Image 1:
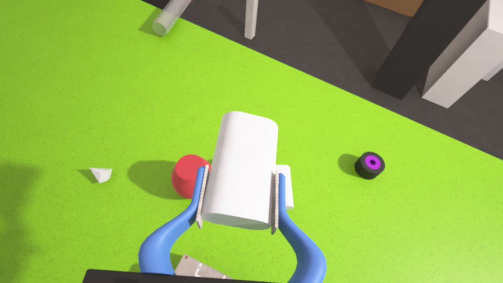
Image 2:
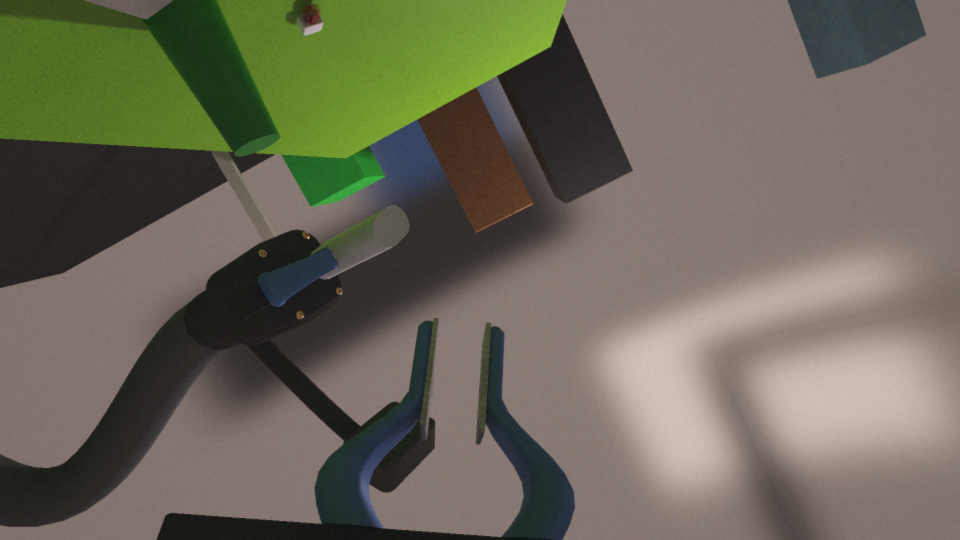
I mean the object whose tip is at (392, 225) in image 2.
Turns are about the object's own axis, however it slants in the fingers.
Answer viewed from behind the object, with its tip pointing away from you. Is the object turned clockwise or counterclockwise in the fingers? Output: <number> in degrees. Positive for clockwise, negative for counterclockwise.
10
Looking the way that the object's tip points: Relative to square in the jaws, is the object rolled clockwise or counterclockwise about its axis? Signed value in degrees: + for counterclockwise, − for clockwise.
-10
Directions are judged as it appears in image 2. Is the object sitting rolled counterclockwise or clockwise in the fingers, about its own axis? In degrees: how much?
counterclockwise, 10 degrees
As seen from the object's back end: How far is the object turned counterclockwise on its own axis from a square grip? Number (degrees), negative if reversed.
-10
